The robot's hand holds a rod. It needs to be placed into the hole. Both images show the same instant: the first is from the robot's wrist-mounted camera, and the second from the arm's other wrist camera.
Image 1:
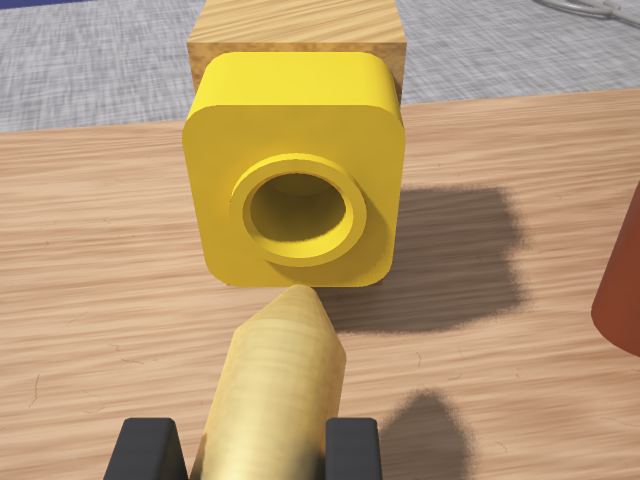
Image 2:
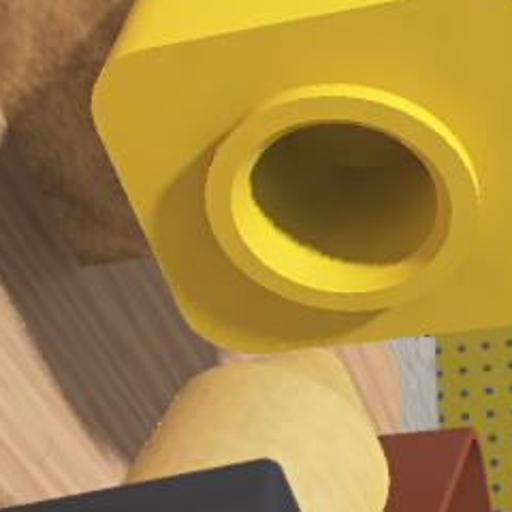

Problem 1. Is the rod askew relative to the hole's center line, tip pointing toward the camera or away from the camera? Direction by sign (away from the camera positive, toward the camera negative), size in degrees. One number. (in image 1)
-10

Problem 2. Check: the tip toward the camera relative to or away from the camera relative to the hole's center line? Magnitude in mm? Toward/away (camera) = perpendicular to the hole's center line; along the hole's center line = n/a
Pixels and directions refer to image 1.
0 mm

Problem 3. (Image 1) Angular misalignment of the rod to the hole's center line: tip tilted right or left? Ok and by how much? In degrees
9° right

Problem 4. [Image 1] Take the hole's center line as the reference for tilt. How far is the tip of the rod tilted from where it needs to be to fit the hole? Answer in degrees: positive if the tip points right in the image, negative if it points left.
+9°
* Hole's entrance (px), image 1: (297, 217)
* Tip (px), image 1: (302, 293)
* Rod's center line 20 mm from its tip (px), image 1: (278, 397)
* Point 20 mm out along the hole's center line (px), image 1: (294, 286)
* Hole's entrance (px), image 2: (340, 210)
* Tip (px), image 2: (318, 371)
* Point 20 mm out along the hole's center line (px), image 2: (319, 348)
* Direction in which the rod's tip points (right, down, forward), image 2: [0.31, -0.47, 0.83]
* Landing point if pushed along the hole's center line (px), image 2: (340, 222)
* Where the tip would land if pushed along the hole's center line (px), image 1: (305, 219)
